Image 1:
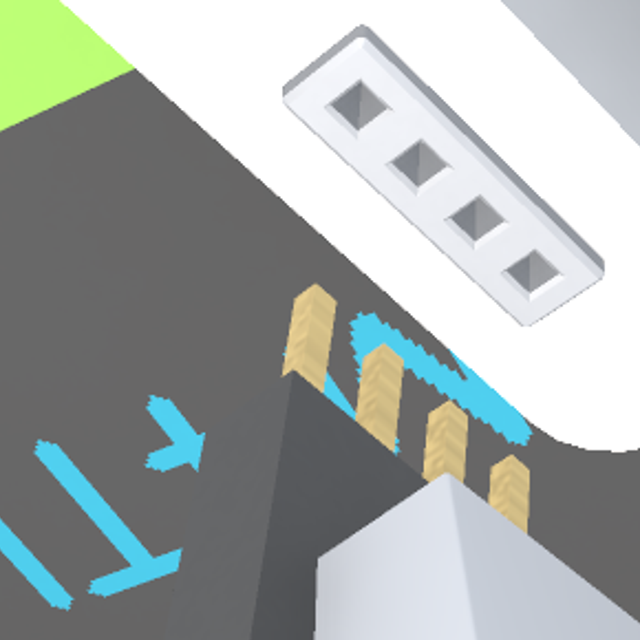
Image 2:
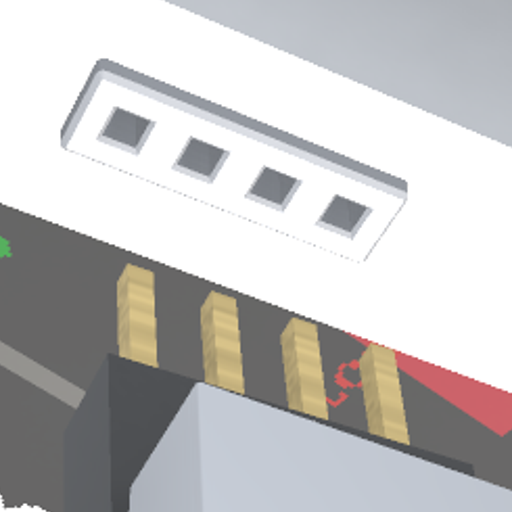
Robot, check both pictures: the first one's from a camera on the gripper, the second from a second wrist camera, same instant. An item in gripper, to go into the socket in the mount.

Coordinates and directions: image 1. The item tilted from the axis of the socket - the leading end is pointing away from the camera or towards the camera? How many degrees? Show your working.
Leading end at (416, 387)
10 mm back along its center line: (403, 516)
If it were straight, that would be at (411, 518)
The difference has a component of 1.0 px towards the camera
At about 14.33 px/mm, that's 1.0 / 14.33 = 0.1 mm
Its back end leans asin(0.1 / 10) = 1° that way, so its leading end points away from the camera
Final answer: away, 1°
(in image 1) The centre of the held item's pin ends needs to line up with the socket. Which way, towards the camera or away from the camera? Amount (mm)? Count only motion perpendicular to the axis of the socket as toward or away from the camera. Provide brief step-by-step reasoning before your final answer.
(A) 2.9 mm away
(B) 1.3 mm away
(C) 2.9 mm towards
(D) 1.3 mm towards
Image 1: leading end at (416, 387), socket at (448, 195)
Image 2: leading end at (258, 317), socket at (237, 175)
Let g be the gap along the axis, d the offset away from image 1's camera, and s the offset to the right in image 1
s ≈ -1.5 mm
In image 1 it looks 10.0 mm out along the axis: 0.58 g + 0.81 d + 0.01 s = 10.0
In image 2 it looks 8.0 mm out along the axis: 0.61 g - 0.75 d + 0.27 s = 8.0
Solving: g = 15.4 mm, d = 1.3 mm
Final answer: D
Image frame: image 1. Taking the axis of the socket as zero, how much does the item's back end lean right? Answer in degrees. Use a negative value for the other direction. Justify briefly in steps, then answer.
Leading end at (416, 387)
10 mm back along its center line: (403, 516)
If it were straight, that would be at (411, 518)
The difference has a component of 8.2 px left
At about 19.96 px/mm, that's 8.2 / 19.96 = 0.4 mm
Its back end leans asin(0.4 / 10) = 2° that way, so its leading end points right
Final answer: -2
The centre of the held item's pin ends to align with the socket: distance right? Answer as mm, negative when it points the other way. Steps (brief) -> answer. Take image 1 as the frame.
Leading end at (416, 387), socket at (448, 195)
Gap along the axis ≈ 15.5 mm
Pushed straight in, it lands at (422, 213)
Its miss has a component of 25.6 px left
Scale that way ≈ 17.23 px/mm
Offset = 25.6 / 17.23 = 1.5 mm
Final answer: 1.5
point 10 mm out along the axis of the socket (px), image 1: (446, 304)
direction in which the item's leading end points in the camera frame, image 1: [0.07, -0.73, 0.68]
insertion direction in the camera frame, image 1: [0.03, -0.74, 0.67]
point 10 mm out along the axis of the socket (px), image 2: (240, 278)
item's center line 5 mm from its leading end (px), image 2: (264, 377)
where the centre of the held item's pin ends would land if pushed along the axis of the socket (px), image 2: (252, 152)
